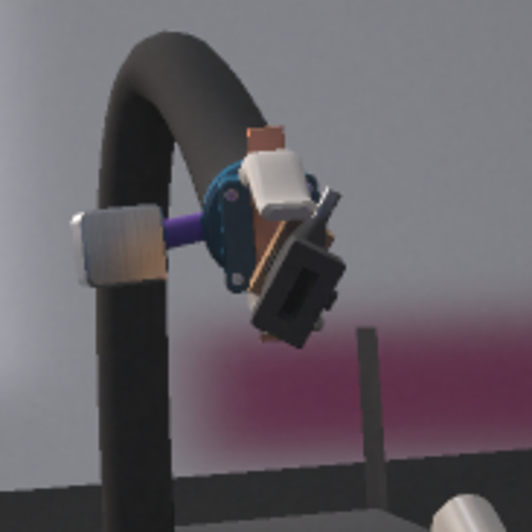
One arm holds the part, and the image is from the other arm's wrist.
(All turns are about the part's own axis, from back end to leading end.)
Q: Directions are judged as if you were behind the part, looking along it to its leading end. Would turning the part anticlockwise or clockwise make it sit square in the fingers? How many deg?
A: Clockwise, 31°
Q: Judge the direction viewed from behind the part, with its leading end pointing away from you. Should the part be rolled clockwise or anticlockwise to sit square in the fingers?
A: Clockwise
